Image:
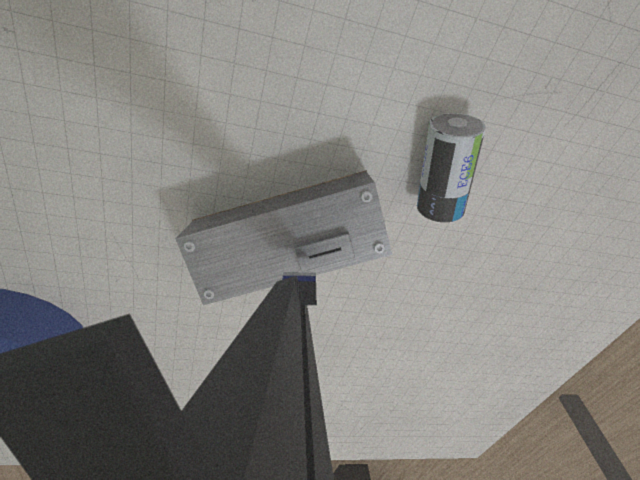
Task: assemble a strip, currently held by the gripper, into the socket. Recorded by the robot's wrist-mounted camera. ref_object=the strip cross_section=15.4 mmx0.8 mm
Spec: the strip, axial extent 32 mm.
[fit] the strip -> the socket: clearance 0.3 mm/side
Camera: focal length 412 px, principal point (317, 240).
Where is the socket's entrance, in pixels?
(324, 253)

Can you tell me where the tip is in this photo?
(299, 273)

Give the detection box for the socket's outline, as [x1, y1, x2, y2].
[308, 247, 341, 258]

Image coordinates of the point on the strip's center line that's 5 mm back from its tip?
(299, 277)

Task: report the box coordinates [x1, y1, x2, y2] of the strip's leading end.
[283, 272, 315, 273]

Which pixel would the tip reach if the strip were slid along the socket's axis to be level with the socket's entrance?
(300, 267)

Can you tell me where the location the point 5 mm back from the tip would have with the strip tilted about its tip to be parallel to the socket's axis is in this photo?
(299, 277)

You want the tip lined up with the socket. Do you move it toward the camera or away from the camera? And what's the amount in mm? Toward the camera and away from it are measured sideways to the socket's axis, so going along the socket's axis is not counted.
Toward, 7.3 mm

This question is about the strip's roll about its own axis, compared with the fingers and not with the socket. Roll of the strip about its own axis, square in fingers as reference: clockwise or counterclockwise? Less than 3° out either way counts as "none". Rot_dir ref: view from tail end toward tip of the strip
Clockwise

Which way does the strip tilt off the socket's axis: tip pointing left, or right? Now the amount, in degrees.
0°

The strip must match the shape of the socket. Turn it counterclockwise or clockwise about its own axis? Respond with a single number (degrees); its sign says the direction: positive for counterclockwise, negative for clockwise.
17

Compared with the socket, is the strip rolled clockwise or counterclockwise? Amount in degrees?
Clockwise, 17°
